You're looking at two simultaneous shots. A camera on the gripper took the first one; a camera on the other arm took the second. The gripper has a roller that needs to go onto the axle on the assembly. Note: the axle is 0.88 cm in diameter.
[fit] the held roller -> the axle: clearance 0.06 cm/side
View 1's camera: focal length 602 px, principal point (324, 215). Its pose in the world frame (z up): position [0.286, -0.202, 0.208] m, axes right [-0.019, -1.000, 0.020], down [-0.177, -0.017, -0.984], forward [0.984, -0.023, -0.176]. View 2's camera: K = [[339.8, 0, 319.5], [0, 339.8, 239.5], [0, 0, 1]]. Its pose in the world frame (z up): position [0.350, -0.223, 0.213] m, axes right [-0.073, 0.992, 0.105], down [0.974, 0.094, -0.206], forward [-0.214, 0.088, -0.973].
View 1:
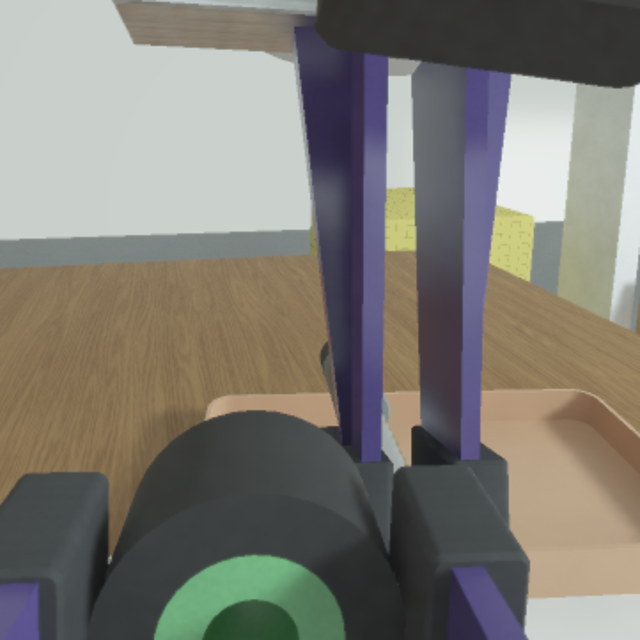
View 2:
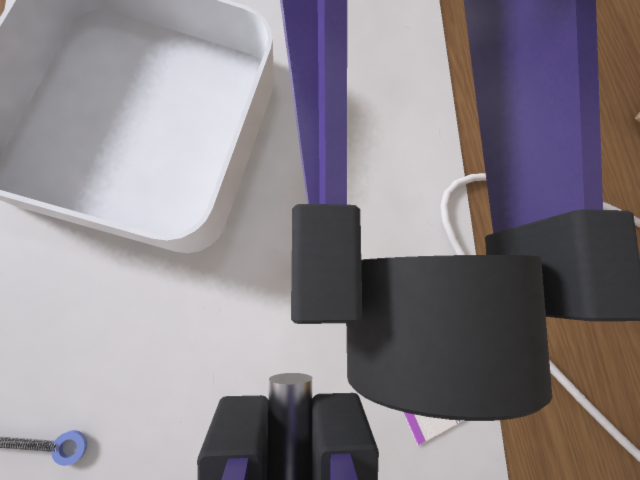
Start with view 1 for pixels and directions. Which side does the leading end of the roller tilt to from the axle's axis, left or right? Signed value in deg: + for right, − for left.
-0.9
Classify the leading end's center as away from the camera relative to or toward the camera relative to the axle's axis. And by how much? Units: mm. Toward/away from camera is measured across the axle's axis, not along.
16.9 mm toward
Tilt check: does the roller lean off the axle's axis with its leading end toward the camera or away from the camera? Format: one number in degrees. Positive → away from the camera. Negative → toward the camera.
1.4
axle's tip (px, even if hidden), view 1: (429, 584)
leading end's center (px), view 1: (251, 521)
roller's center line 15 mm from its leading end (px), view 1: (251, 599)
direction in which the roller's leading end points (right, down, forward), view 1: [-0.11, -0.08, 0.99]
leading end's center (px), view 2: (440, 384)
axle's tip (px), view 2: (290, 378)
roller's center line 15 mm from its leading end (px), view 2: (436, 297)
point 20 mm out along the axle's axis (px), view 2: (291, 278)
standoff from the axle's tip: 1.3 mm
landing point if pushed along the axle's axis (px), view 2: (440, 391)
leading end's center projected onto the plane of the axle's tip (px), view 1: (251, 516)
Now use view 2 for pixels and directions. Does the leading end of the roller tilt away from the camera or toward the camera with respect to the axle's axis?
away
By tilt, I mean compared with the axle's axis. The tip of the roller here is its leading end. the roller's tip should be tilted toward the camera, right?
yes
